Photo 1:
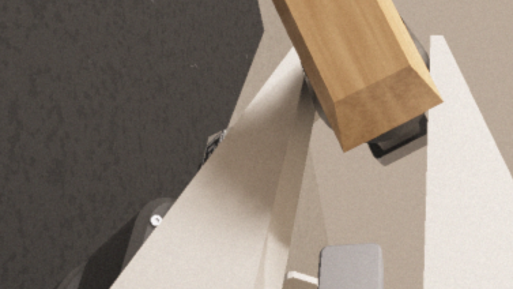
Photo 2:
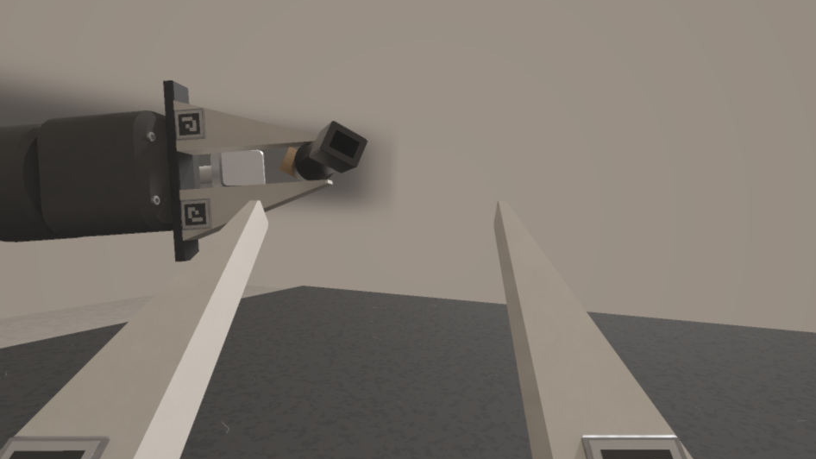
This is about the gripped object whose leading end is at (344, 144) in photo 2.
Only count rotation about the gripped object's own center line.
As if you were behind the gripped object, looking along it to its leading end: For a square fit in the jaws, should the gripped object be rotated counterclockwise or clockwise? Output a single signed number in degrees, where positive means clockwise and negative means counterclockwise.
27
